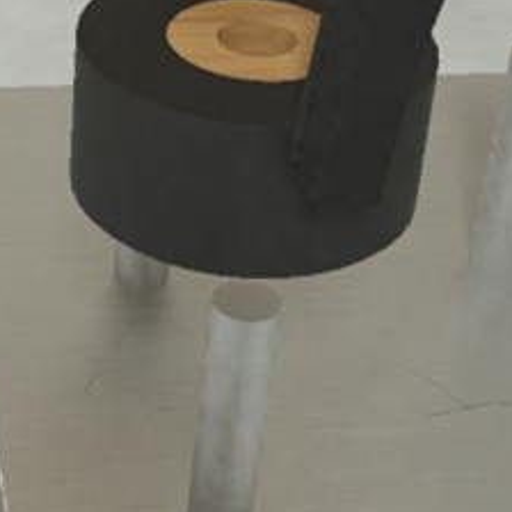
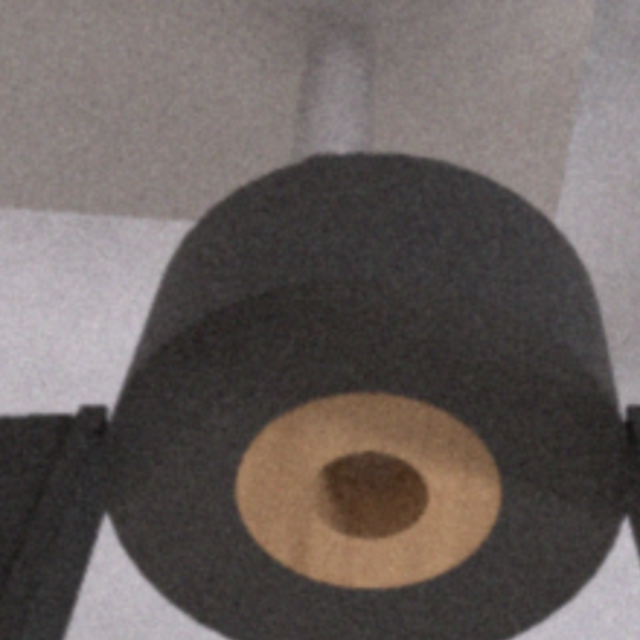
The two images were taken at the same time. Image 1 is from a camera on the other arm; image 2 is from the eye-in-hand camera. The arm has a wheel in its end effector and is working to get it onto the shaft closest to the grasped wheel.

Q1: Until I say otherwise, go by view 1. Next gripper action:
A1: Tilt the wheel's tail end 2 degrees toward the camera, pivoting on its leading end. Move the wheel 2 mm right and 7 mm away from the camera. Then slide it straight on.
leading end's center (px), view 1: (242, 188)
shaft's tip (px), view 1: (246, 301)
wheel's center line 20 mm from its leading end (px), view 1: (257, 40)
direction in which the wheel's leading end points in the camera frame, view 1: [-0.05, 0.81, 0.58]
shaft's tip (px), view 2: (328, 190)
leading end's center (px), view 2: (380, 345)
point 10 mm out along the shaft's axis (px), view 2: (324, 238)
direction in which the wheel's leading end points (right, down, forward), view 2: [-0.04, -0.52, 0.85]
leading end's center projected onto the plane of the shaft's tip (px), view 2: (381, 228)
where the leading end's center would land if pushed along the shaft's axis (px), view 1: (224, 329)
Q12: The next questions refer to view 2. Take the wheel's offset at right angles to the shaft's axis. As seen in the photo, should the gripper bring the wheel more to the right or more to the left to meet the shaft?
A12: It should bring it more to the left.
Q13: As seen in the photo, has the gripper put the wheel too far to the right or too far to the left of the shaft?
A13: It has put it too far to the right.
